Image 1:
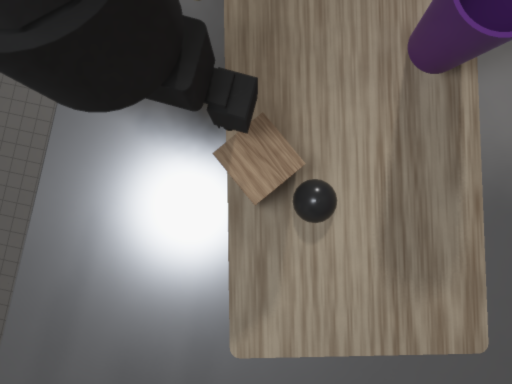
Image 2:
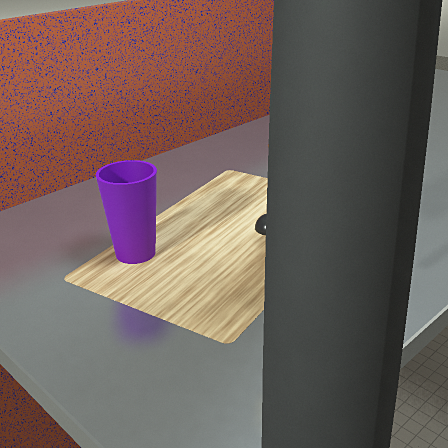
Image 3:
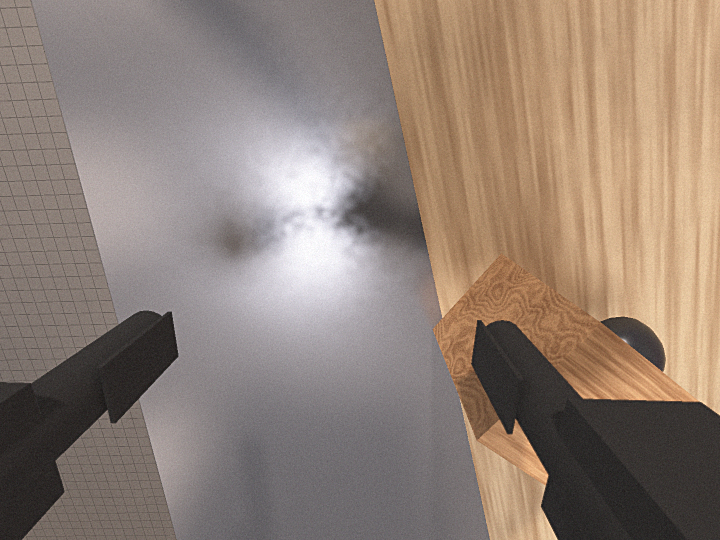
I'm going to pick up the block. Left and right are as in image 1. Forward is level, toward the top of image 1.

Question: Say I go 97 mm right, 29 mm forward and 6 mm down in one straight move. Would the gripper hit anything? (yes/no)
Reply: yes
